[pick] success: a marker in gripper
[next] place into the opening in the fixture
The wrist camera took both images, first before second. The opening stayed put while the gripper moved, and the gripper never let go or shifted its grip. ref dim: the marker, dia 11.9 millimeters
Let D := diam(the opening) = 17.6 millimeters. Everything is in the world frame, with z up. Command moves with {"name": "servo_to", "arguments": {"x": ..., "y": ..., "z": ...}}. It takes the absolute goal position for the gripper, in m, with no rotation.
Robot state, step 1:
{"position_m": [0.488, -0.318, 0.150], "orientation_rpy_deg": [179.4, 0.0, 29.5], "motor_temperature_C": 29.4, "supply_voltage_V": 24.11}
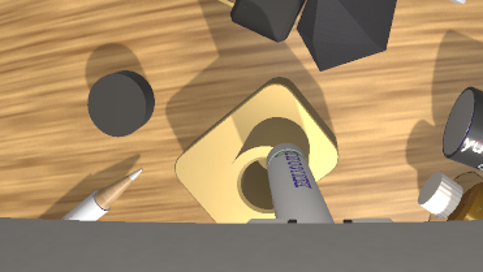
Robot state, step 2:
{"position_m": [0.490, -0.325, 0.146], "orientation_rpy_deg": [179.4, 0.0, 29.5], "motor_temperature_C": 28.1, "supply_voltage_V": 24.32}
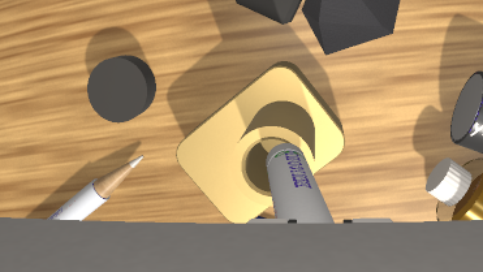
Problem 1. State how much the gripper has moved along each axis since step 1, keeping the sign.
[0.002, -0.007, -0.004]

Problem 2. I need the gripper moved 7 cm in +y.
{"name": "servo_to", "arguments": {"x": 0.490, "y": -0.255, "z": 0.146}}
